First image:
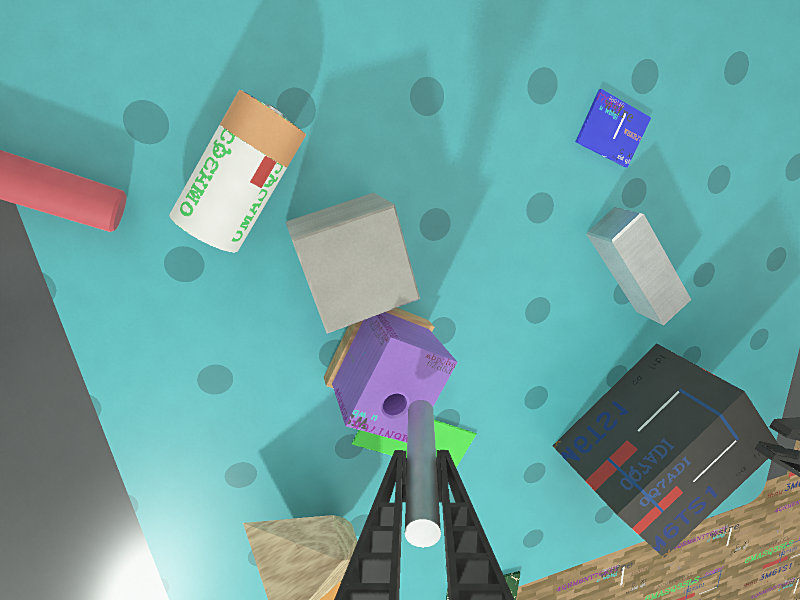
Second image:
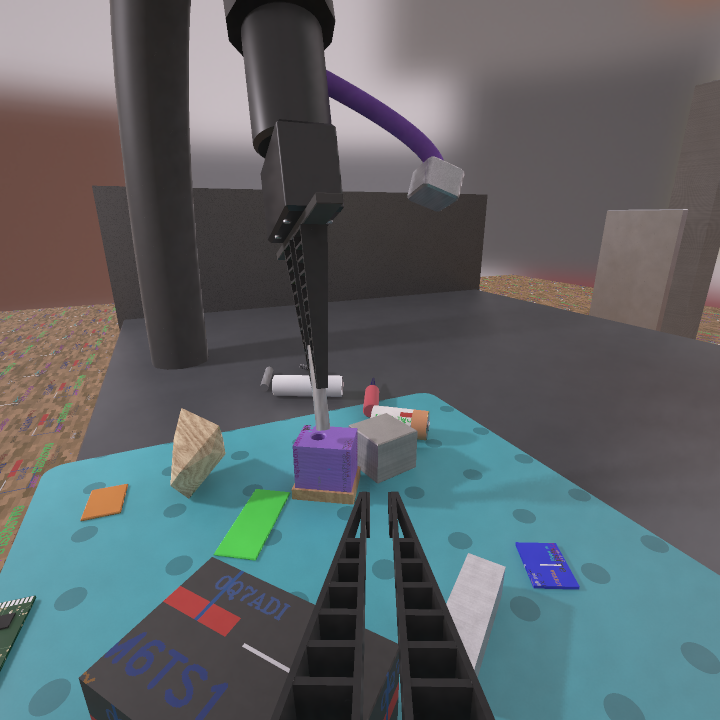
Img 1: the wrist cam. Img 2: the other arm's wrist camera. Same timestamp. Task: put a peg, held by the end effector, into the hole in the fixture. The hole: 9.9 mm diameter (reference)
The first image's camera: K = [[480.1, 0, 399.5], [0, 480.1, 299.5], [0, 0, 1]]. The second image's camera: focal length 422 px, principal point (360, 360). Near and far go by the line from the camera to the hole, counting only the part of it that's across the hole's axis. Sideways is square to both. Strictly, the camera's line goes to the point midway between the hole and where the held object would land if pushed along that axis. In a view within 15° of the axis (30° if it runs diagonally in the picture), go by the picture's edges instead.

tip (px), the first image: (420, 410)
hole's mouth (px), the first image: (395, 405)
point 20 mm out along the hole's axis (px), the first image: (411, 435)
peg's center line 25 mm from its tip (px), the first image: (421, 453)
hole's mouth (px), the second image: (318, 436)
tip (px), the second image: (323, 429)
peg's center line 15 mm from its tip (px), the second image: (321, 407)
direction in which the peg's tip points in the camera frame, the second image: [0.10, 0.99, 0.02]
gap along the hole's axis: 8.8 mm
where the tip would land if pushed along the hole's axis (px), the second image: (323, 440)
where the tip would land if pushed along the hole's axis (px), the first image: (413, 398)

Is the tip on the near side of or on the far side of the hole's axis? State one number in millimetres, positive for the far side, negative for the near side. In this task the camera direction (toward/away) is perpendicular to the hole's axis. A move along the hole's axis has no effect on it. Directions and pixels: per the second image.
-6.8

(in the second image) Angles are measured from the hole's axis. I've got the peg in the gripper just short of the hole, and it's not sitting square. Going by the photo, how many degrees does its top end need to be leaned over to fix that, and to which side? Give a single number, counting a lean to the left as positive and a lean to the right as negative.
-4°

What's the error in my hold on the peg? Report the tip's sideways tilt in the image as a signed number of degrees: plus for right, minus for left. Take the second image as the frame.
4°

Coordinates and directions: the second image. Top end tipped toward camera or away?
away

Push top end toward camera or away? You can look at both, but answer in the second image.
toward

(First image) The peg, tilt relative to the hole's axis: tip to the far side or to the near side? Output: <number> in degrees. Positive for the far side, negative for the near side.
8

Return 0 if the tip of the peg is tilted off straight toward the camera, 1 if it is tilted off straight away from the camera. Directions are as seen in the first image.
1
